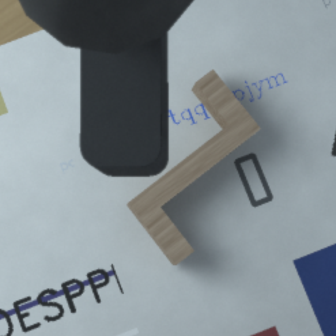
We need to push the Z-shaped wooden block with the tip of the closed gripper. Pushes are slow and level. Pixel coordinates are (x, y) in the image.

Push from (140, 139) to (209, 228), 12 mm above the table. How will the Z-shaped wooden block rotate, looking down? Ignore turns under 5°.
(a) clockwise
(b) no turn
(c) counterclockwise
c
